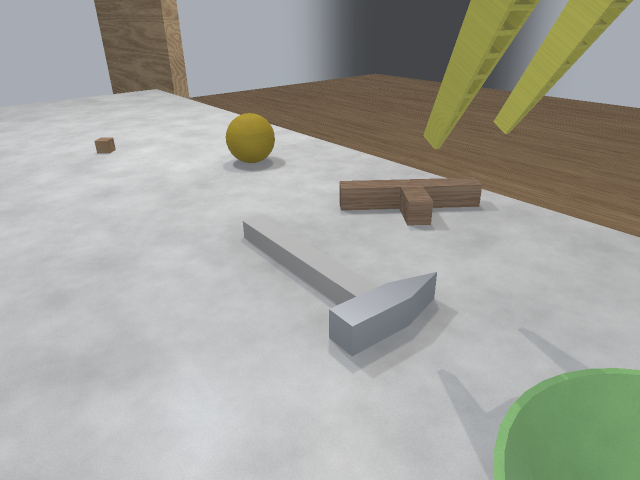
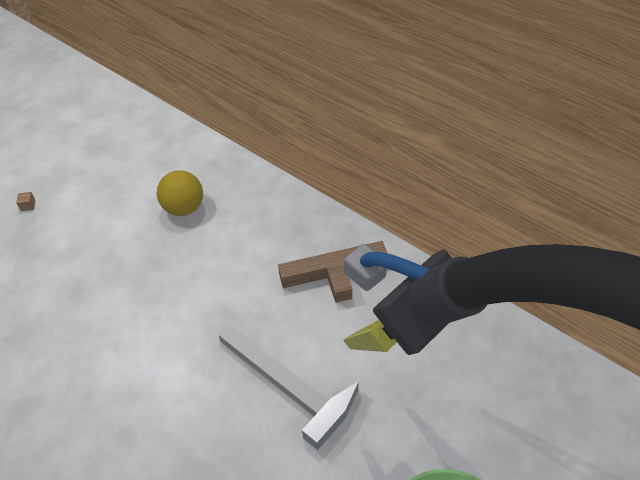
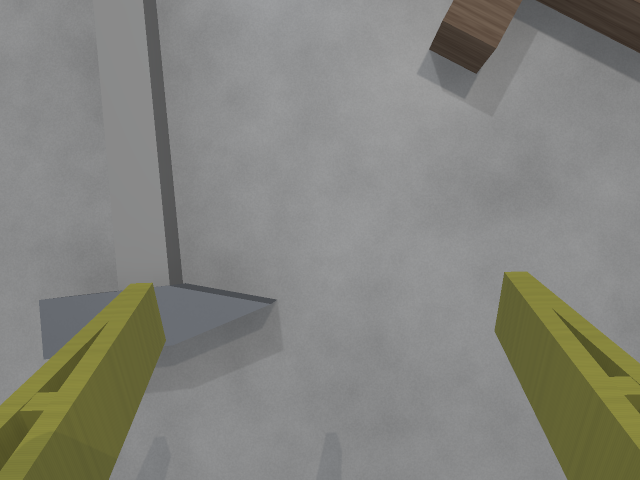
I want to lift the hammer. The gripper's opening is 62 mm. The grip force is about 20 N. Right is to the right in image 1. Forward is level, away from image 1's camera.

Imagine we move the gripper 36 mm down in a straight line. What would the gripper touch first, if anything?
Nothing
